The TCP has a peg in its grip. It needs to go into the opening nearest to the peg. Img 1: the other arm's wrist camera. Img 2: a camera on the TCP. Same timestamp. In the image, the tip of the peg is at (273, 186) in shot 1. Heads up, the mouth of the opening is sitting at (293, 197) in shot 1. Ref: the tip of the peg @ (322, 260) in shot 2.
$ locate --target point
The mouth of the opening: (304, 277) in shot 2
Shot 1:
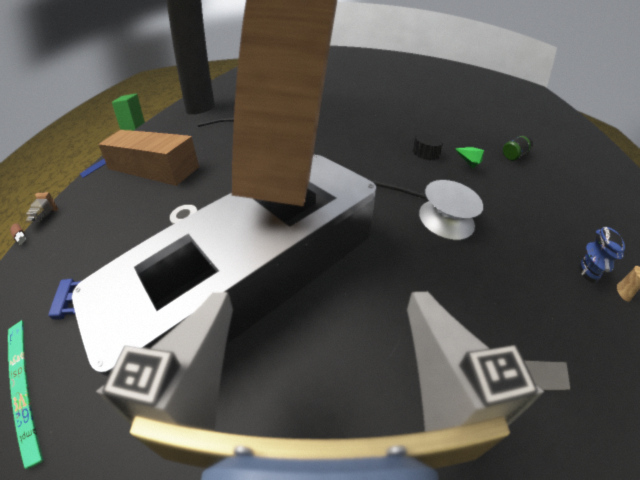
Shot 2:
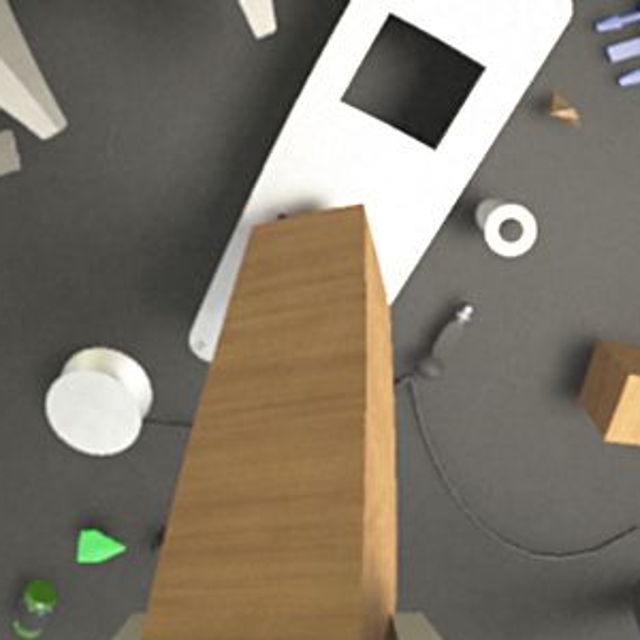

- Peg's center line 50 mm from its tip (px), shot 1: (282, 103)
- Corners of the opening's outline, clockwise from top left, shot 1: (251, 197), (297, 174), (337, 198), (289, 227)
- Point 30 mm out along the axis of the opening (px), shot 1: (291, 157)
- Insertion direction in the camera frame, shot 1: [0.00, 0.71, 0.71]
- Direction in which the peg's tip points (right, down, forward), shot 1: [-0.14, 0.82, 0.55]
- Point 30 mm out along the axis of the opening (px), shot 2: (304, 305)
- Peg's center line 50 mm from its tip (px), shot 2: (314, 345)
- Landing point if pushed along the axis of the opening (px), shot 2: (321, 248)
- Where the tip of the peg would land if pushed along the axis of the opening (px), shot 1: (276, 206)
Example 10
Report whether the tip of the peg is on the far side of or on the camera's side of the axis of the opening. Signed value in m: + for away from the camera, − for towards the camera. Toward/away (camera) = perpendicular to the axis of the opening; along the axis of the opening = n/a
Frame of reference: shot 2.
-0.0123
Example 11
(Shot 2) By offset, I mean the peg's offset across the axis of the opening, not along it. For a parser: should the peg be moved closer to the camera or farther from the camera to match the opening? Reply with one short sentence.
It should be moved farther from the camera.
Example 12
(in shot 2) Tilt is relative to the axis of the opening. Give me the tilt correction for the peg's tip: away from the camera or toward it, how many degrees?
Away from the camera, 13°
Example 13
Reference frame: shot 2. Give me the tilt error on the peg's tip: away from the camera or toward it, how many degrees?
Toward the camera, 13°
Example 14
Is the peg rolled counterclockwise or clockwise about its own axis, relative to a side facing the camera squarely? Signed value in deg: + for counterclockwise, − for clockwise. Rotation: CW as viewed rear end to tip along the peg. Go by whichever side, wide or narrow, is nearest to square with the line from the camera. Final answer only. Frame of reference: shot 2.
+20
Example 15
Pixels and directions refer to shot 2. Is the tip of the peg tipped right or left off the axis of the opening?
Right
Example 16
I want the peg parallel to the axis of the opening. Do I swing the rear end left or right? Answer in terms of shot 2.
Right
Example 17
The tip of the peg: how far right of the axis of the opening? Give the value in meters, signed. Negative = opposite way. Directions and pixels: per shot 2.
+0.0070
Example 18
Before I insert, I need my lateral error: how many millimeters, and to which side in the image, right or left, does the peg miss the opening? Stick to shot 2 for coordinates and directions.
7.0 mm, right
